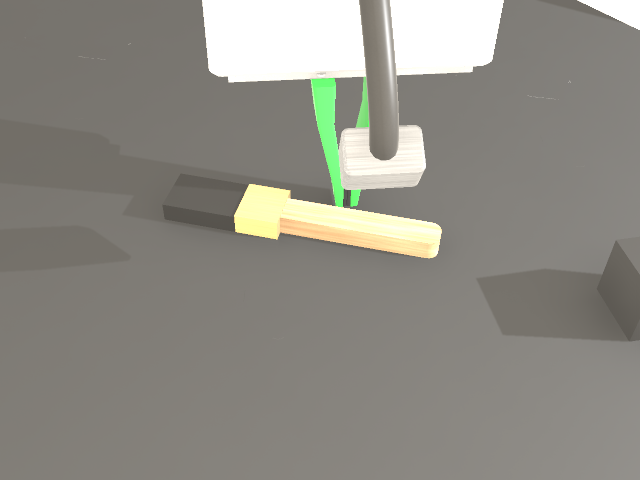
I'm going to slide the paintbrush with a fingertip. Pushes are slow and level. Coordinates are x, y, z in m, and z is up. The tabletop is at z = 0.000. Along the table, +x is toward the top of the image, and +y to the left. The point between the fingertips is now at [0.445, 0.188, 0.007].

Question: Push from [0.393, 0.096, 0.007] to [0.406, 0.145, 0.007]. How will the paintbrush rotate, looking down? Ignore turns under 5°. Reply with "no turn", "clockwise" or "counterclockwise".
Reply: no turn
